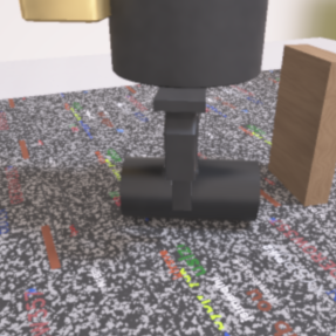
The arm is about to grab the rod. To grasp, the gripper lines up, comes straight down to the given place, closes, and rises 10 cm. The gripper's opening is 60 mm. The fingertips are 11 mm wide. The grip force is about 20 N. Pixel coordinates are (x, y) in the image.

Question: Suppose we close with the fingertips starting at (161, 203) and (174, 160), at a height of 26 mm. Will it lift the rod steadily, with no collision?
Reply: Yes
